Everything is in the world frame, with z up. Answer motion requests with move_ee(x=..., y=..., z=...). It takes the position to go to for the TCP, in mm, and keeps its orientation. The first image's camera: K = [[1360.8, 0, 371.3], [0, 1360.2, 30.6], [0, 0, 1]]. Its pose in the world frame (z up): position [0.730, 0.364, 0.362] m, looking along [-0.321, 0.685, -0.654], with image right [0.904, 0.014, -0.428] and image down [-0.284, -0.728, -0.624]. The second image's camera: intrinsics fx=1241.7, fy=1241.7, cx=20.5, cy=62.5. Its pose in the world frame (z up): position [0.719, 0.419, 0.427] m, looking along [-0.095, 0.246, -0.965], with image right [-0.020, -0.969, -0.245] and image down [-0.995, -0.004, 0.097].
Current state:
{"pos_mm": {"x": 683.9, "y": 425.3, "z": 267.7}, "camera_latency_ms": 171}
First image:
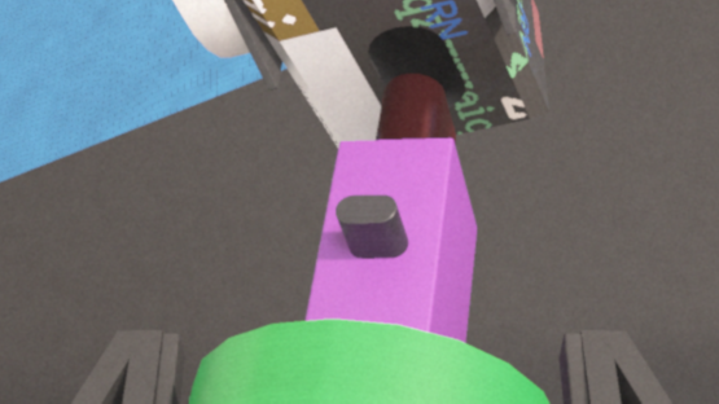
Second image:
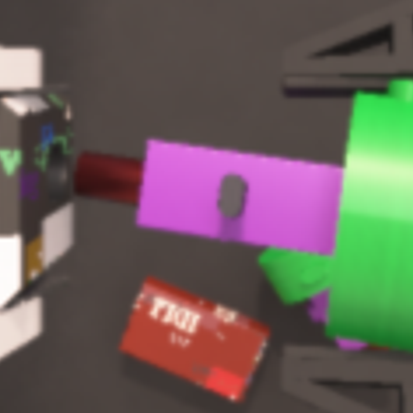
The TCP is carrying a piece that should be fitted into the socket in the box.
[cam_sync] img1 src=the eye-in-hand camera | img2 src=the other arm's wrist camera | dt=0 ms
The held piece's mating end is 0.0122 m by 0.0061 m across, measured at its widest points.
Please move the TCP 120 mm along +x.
move_ee(x=803.9, y=425.3, z=267.7)
